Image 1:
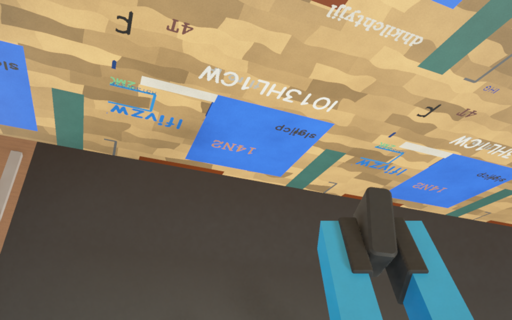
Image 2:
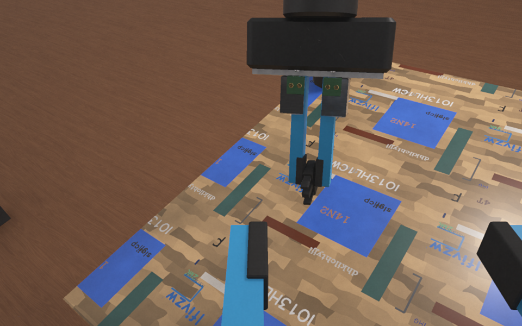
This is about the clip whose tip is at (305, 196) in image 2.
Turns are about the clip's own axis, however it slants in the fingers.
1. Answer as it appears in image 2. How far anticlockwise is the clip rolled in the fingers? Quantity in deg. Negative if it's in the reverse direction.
6.8
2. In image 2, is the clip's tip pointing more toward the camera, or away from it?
Toward
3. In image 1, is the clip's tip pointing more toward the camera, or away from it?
Away
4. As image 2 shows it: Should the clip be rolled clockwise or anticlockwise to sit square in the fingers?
Clockwise
